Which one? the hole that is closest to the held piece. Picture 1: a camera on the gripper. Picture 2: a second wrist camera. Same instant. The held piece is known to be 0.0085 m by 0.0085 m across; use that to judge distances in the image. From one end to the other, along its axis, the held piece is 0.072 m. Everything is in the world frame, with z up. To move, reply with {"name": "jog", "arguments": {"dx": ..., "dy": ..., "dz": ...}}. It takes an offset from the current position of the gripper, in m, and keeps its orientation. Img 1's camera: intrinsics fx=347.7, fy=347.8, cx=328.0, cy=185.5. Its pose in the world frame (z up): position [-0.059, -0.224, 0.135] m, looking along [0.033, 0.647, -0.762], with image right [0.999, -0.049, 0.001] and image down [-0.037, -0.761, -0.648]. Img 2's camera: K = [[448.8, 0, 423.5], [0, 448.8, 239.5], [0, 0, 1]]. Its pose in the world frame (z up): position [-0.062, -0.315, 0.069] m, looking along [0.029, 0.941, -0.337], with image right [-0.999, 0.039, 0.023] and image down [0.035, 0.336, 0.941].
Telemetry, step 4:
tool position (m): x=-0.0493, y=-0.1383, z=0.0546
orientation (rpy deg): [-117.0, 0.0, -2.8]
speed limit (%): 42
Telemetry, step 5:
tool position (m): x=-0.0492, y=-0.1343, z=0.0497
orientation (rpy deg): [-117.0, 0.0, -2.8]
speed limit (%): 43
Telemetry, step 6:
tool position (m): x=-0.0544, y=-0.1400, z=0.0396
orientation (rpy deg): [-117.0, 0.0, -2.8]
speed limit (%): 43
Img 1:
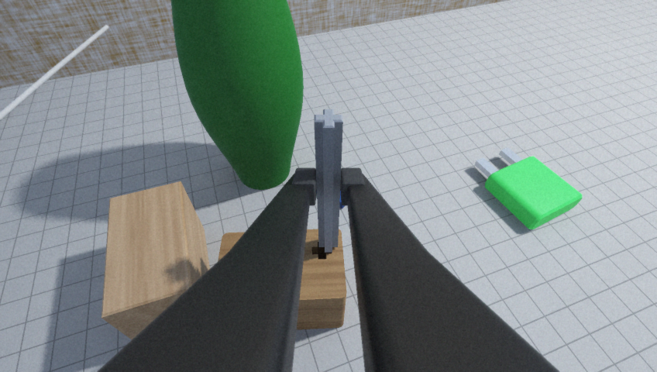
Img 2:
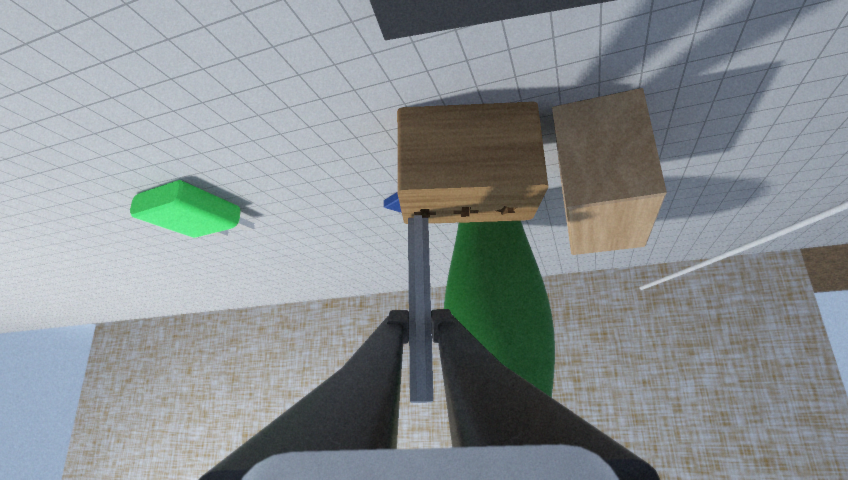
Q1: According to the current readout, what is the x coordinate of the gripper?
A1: -0.0544
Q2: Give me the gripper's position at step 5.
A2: x=-0.0492, y=-0.1343, z=0.0497
